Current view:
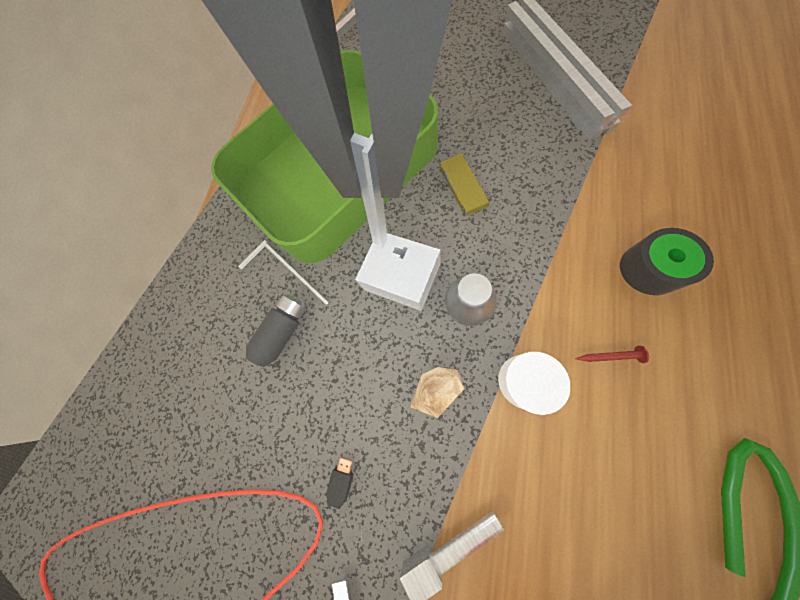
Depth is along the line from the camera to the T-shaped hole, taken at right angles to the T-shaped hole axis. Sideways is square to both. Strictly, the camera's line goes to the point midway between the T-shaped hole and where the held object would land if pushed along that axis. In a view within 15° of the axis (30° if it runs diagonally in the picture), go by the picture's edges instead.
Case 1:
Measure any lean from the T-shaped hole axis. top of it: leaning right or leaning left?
right
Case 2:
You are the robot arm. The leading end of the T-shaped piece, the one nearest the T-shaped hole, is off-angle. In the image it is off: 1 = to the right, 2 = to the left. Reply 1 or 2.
2
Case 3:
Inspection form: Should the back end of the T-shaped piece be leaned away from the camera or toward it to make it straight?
The back end should be leaned 6° away from the camera.
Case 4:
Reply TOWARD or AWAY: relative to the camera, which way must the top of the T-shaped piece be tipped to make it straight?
AWAY
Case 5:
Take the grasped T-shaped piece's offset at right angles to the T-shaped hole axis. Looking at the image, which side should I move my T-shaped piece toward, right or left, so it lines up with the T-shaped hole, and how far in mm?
Right, 10.0 mm
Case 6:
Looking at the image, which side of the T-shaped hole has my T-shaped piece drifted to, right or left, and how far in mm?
Left, 10.0 mm
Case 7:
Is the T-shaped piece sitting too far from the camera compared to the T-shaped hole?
Yes
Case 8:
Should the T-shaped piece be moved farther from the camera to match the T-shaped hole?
No
